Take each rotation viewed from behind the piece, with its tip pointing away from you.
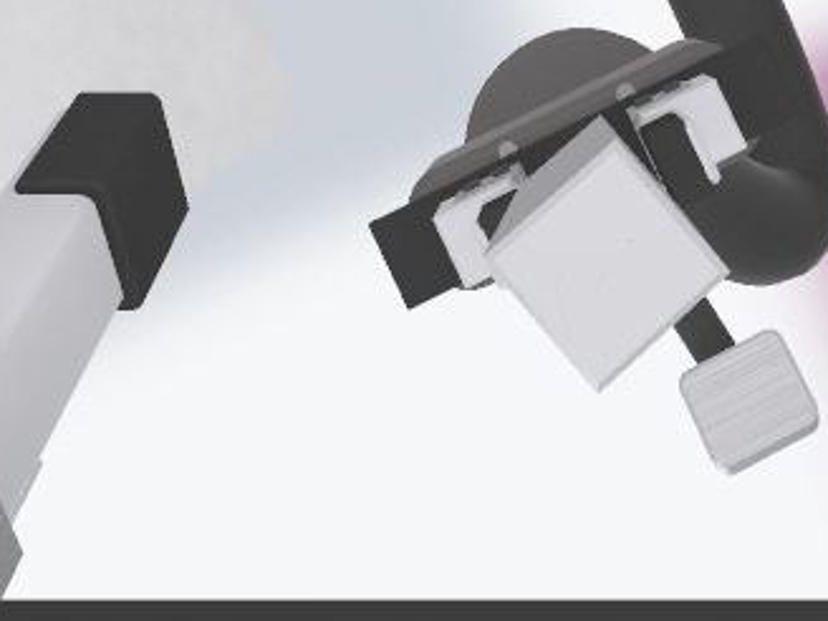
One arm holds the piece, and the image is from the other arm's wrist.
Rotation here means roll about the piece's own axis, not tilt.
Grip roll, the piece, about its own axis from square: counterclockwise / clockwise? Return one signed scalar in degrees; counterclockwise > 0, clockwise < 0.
-15
